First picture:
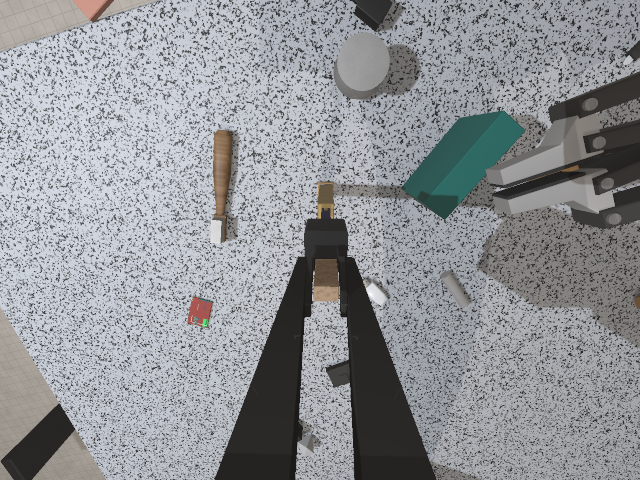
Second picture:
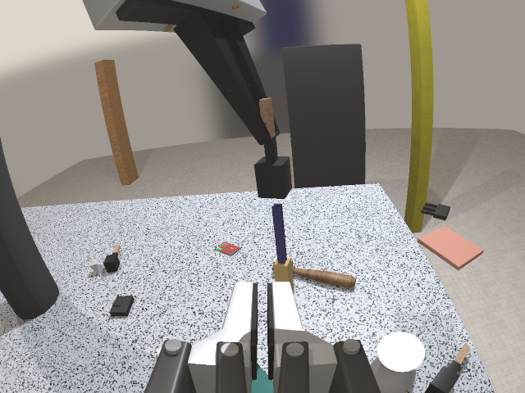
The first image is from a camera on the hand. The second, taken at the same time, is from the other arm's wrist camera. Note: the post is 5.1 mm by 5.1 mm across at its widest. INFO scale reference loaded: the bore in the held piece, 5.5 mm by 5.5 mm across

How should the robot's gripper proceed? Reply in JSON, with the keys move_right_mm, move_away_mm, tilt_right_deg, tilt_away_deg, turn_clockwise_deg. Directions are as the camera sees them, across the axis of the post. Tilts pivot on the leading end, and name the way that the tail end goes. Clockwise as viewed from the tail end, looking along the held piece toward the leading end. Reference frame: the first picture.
{"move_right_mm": 0.0, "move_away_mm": 0.0, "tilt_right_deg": 0, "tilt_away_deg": 0, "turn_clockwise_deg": 0}
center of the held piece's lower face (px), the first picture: x=325, y=236
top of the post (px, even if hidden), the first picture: x=325, y=231
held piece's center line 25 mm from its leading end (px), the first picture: x=326, y=256
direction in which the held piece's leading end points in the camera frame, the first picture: [0.02, -0.30, 0.95]
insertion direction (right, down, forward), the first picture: [0.02, -0.30, 0.95]
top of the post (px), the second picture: x=276, y=205
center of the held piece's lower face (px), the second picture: x=275, y=192
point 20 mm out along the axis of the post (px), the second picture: x=273, y=174
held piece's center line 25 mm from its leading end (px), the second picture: x=271, y=152
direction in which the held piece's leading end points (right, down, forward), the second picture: [0.11, 0.91, 0.41]
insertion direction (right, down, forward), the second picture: [0.11, 0.91, 0.41]
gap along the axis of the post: 8 mm
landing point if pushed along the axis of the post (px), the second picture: x=276, y=205
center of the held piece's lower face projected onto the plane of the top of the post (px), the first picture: x=325, y=231
